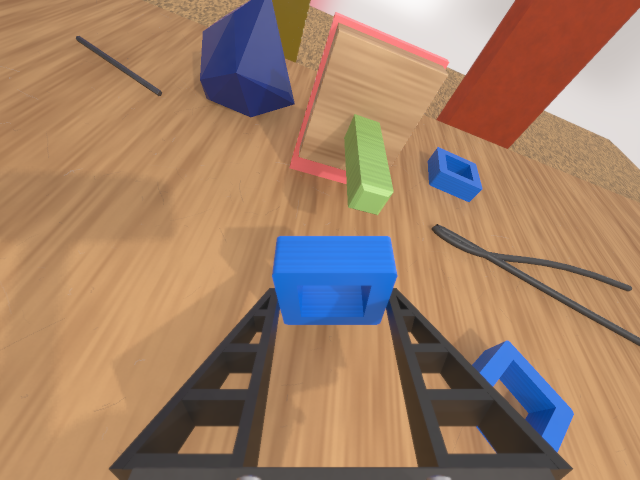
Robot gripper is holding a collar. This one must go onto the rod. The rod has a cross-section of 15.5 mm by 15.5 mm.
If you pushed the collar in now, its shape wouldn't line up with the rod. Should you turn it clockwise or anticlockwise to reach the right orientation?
Turn it clockwise.
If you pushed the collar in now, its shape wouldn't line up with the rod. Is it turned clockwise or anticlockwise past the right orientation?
It's turned anticlockwise past it.
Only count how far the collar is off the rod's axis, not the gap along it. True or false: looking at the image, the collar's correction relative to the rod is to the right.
True
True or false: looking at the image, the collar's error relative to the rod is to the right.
False
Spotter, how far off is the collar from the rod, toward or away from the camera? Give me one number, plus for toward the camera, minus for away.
-7.0 mm
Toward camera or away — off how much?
7.0 mm away from the camera.
